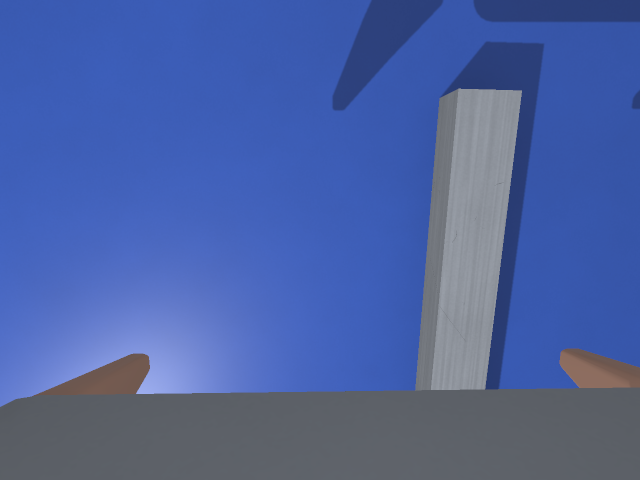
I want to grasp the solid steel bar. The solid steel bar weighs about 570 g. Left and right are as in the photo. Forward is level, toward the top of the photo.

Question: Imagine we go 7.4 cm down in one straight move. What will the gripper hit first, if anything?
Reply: The solid steel bar
